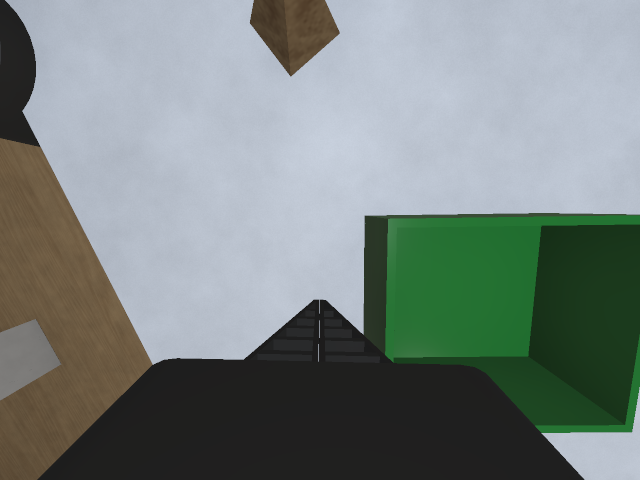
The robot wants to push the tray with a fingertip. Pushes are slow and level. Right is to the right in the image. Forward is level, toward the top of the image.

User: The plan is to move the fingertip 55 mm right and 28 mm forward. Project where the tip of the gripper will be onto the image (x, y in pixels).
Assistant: (419, 264)

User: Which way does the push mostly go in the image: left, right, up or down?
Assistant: right

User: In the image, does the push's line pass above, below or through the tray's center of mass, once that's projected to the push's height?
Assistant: Above it

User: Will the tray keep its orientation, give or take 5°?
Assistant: No

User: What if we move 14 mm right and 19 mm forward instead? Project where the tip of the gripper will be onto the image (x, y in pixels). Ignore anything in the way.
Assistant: (345, 280)

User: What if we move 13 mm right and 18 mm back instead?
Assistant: (341, 342)

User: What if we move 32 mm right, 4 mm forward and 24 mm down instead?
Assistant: (368, 292)

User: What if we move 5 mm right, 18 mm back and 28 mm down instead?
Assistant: (327, 320)

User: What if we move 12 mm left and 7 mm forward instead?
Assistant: (299, 300)
